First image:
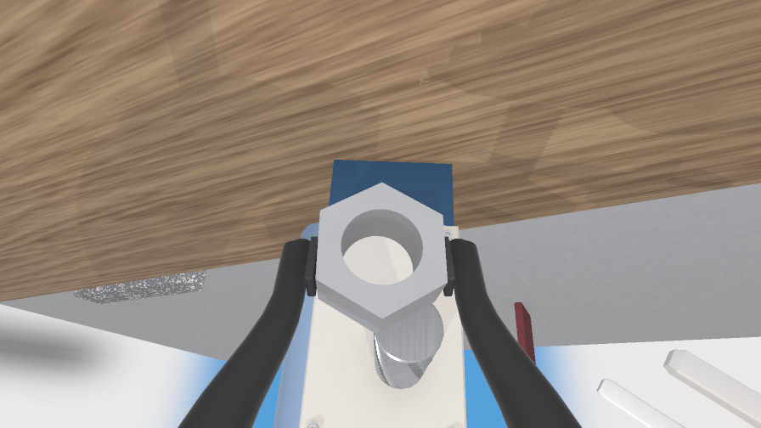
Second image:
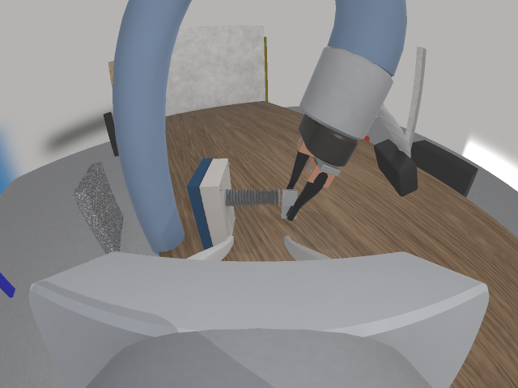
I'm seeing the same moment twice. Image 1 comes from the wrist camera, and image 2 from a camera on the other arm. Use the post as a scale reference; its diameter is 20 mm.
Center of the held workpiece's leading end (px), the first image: (377, 269)
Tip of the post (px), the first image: (408, 326)
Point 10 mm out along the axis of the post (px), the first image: (410, 317)
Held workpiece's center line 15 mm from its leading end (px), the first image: (381, 248)
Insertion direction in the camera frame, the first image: [0.00, 0.46, 0.89]
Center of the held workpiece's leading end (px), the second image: (281, 203)
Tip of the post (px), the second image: (279, 197)
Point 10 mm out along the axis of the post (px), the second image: (288, 197)
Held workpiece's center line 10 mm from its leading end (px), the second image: (290, 203)
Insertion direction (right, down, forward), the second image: [-1.00, 0.01, 0.04]
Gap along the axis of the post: 3.6 mm
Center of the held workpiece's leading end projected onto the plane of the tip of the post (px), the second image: (278, 203)
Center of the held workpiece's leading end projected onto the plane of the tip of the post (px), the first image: (377, 273)
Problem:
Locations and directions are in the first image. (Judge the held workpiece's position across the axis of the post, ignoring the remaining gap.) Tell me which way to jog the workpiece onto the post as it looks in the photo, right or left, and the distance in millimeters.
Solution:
Right, 10.2 millimeters
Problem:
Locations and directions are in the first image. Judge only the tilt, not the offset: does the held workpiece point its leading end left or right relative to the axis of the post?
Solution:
Left
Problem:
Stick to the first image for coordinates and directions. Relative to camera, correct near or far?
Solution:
Near
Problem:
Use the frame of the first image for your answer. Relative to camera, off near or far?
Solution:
Far
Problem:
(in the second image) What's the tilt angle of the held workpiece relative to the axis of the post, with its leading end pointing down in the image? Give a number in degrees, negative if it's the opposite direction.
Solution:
-2
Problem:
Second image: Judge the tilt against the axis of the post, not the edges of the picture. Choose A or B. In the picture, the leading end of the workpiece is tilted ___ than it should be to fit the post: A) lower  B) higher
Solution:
B
